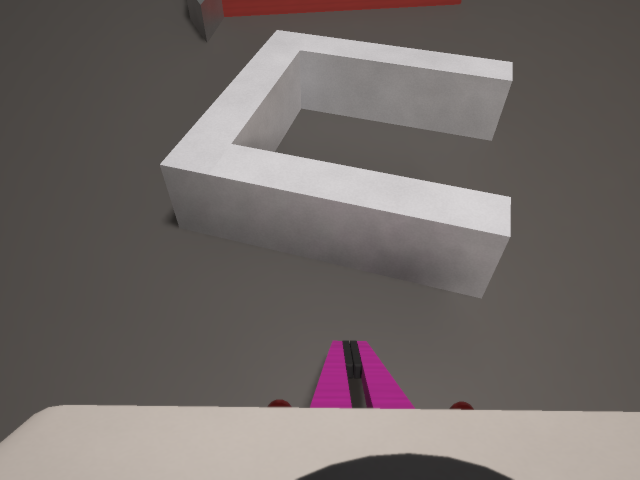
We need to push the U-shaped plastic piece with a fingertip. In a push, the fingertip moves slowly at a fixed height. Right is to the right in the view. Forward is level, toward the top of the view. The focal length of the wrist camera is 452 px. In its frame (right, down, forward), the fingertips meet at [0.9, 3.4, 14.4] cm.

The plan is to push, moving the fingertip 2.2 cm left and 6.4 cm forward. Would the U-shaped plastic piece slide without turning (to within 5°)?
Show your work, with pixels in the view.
The push goes from [349, 346] to [290, 207].
In the view, it goes mostly up.
The center of mass is at [331, 133]. Projected to the push's height, it's at [331, 146].
The push's line passes left of the center of mass.
Pushing up, left of the center of mass, turns it clockwise.
Answer: No.

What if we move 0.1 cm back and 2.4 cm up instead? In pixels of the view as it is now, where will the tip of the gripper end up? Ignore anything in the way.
[354, 306]
